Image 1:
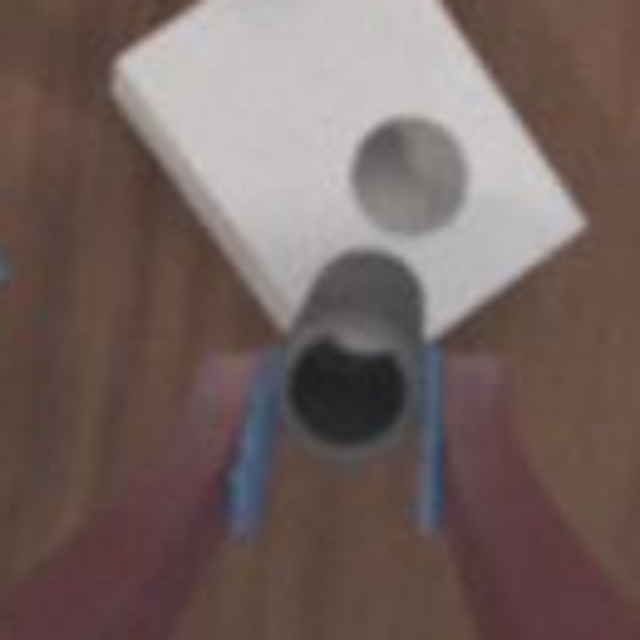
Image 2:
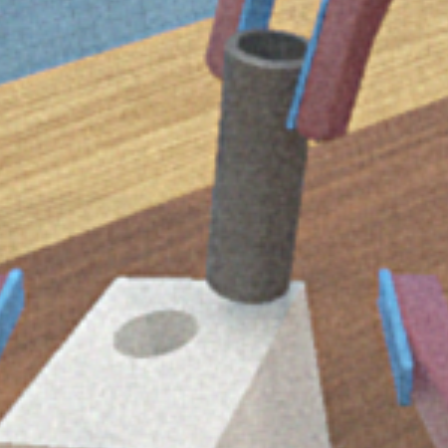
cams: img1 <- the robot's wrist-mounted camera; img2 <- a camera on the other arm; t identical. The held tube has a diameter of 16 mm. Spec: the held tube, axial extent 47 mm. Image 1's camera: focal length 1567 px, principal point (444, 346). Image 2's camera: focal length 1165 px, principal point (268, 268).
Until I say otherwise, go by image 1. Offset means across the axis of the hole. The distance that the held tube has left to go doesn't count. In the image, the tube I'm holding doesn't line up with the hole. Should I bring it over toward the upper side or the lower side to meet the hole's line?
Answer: upper

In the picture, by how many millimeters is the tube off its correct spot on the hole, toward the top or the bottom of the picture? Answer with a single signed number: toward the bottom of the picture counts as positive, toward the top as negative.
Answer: +18 mm

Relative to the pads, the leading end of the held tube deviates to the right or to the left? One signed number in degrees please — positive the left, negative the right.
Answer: 0

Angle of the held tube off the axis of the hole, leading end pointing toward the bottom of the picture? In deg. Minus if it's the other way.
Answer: -9

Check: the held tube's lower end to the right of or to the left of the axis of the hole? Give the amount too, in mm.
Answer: 7 mm left

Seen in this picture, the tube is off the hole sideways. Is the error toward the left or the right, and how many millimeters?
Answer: Toward the left, 7 mm
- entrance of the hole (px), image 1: (410, 176)
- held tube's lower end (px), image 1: (366, 307)
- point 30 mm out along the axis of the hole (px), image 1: (462, 164)
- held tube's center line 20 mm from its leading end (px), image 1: (359, 337)
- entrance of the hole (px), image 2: (155, 333)
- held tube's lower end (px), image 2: (247, 279)
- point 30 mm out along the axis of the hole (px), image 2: (121, 188)
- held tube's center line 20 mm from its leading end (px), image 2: (258, 186)
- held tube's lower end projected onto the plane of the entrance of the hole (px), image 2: (252, 307)
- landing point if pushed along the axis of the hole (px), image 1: (359, 306)

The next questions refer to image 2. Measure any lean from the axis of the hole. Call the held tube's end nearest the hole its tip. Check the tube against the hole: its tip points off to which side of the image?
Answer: Left

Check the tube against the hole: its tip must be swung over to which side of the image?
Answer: Right

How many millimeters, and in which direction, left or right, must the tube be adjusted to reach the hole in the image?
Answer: 19 mm, left

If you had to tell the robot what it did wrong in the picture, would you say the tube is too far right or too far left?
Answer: I'd say it's too far right.

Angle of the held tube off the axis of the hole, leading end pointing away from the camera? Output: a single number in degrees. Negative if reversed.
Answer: 7

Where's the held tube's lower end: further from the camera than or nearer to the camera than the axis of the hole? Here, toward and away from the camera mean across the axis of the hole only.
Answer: further

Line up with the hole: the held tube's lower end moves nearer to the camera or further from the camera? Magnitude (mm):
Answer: 2 mm nearer
